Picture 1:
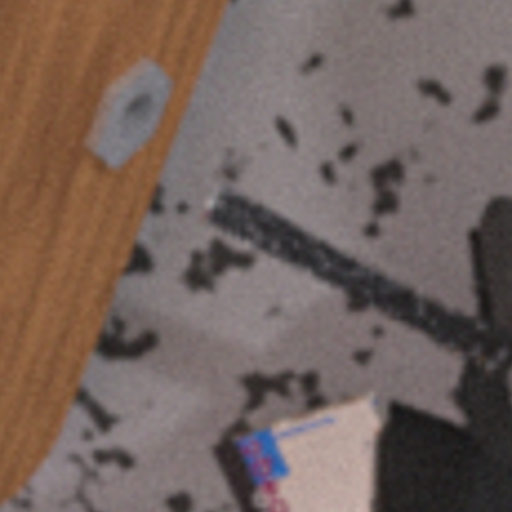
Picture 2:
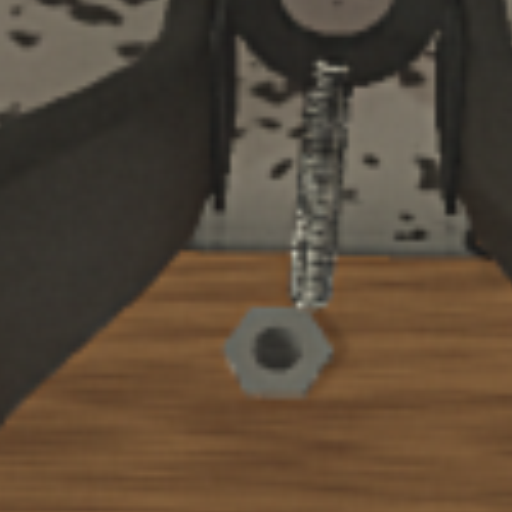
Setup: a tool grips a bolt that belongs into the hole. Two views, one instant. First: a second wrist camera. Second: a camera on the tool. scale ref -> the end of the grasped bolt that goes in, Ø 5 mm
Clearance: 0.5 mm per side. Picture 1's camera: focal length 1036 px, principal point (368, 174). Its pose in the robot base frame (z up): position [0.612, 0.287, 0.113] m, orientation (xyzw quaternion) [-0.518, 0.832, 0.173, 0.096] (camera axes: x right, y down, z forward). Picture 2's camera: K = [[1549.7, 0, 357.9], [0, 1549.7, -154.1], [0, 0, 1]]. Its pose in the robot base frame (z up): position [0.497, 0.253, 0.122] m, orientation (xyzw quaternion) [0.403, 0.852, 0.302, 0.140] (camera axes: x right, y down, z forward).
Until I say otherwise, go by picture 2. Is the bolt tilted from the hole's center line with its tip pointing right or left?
Left

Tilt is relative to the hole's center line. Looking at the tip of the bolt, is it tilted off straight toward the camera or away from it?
Toward

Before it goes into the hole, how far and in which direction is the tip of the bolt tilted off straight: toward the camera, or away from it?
9° toward the camera

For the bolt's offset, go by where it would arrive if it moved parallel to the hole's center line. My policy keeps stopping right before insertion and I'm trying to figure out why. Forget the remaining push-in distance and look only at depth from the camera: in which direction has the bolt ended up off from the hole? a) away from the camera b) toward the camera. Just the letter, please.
b

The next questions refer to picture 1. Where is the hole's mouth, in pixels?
(135, 116)

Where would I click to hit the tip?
(212, 201)

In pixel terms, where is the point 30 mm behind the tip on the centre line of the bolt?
(469, 339)

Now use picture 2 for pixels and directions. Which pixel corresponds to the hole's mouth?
(277, 348)

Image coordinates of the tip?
(310, 295)

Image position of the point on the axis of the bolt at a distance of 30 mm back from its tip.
(329, 82)

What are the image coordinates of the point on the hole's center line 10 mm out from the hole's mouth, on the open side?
(279, 297)

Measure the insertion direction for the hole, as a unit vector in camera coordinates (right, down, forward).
[-0.05, 0.78, 0.63]

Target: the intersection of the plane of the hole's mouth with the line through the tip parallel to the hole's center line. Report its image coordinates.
(306, 357)

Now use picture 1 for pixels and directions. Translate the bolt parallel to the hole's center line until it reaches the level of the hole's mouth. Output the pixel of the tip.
(119, 146)

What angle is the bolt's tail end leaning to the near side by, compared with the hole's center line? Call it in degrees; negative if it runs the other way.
-9
